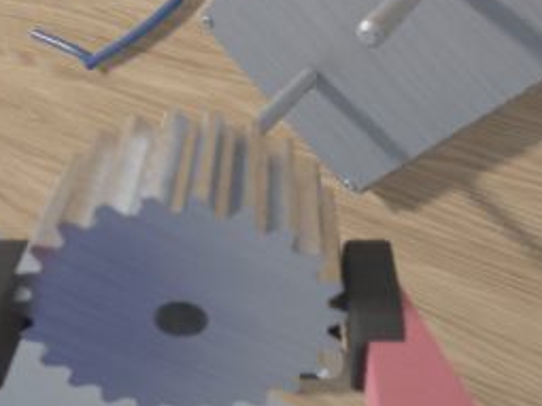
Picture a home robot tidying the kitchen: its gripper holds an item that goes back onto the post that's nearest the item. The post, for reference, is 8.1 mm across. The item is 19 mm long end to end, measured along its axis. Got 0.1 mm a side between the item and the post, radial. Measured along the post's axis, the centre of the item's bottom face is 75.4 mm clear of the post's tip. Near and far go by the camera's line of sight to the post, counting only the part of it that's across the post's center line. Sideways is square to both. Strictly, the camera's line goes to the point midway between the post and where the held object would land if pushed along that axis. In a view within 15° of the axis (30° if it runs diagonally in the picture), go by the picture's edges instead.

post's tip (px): (367, 37)
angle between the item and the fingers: 0°
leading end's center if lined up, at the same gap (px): (192, 214)
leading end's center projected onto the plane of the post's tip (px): (370, 41)

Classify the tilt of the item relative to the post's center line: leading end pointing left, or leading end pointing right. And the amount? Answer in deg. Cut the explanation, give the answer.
left, 27°

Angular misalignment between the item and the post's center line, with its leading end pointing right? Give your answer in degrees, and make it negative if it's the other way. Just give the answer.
-27
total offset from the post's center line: 1 mm
